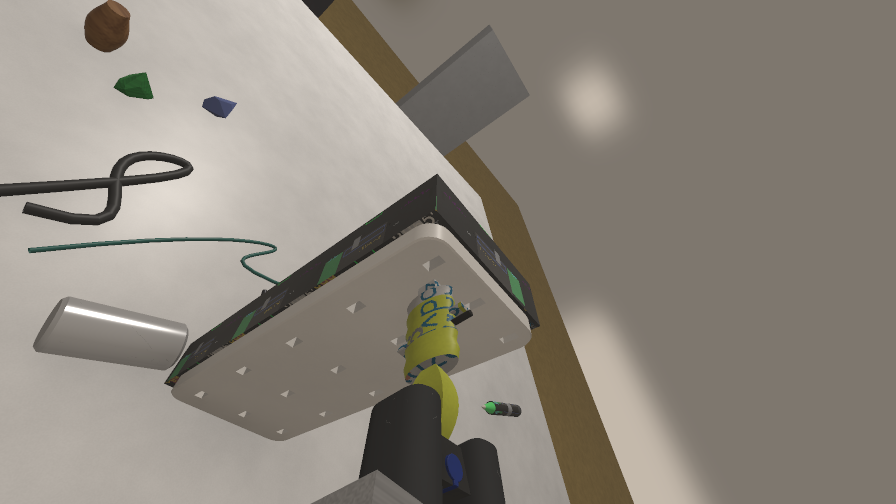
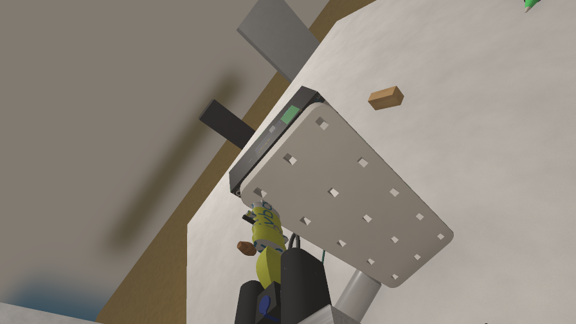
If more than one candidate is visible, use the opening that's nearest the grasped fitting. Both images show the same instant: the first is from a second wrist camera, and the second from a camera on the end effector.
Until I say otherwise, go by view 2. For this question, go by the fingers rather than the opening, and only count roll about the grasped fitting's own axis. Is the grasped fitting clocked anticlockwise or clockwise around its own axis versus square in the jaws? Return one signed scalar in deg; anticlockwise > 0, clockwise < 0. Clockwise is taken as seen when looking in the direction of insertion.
1

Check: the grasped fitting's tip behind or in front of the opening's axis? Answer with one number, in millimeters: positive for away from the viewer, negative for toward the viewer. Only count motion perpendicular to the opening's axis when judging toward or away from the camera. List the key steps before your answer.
View 2: tip at (265, 204), opening at (260, 192)
View 1: tip at (429, 286), opening at (433, 263)
Let g be the gap along the axis, d the offset away from view 2's camera, and s the offset to the right in view 2
s ≈ 1.0 mm
In view 2 it looks 7.3 mm out along the axis: 0.55 g + 0.83 d - 0.01 s = 7.3
In view 1 it looks -1.2 mm across the axis (right is positive): -1.0 d + 0.06 s = -1.2
Solving: g = 11.4 mm, d = 1.3 mm
Answer: 1.3

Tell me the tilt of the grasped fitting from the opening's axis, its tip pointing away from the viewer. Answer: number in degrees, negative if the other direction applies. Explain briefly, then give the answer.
Tip at (265, 204)
50 mm back along its center line: (273, 277)
If it were straight, that would be at (286, 278)
The difference has a component of 4.7 px toward the viewer
At about 1.71 px/mm, that's 4.7 / 1.71 = 2.7 mm
Its tail end leans asin(2.7 / 50) = 3° that way, so its tip points away from the viewer
Answer: 3

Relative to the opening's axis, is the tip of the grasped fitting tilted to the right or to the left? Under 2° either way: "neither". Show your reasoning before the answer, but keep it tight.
Tip at (265, 204)
50 mm back along its center line: (273, 277)
If it were straight, that would be at (286, 278)
The difference has a component of 12.4 px to the left
At about 2.61 px/mm, that's 12.4 / 2.61 = 4.8 mm
Its tail end leans asin(4.8 / 50) = 6° that way, so its tip points to the right
Answer: right

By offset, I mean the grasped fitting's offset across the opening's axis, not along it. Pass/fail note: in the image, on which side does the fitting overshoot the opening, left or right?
Right

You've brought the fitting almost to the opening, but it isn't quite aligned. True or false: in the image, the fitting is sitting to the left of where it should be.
False
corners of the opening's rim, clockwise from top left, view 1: (422, 264), (439, 255), (445, 262), (429, 271)
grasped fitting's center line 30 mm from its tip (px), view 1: (430, 352)
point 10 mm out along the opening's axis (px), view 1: (433, 281)
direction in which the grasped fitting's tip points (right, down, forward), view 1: [-0.03, -0.55, 0.83]
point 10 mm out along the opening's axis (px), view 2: (262, 201)
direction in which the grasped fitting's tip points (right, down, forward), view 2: [-0.13, -0.39, 0.91]
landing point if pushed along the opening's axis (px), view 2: (261, 193)
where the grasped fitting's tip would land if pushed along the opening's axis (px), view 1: (430, 265)
